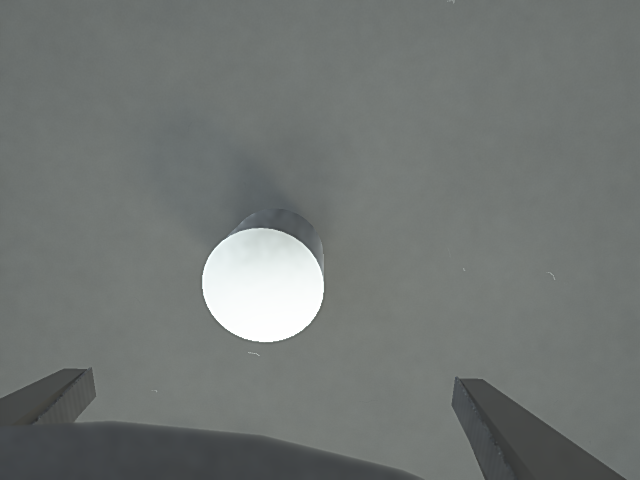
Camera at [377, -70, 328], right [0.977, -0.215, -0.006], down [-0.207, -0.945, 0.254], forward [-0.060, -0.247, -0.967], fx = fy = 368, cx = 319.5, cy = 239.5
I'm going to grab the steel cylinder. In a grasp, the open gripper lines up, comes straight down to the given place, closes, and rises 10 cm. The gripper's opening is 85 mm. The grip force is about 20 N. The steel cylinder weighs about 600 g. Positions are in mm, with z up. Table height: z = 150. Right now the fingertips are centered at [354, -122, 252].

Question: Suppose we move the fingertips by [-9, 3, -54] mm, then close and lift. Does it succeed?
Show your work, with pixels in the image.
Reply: Open fingertips: [154, 289] and [379, 294]
Their height above the table: 48 mm
Way in: clear.
Between the pads: nothing. They close 5 mm short of it.
Answer: No.

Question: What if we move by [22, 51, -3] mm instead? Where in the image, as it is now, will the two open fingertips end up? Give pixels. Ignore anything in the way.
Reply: [115, 144] and [524, 154]

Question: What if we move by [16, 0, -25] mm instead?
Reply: [196, 319] and [478, 326]
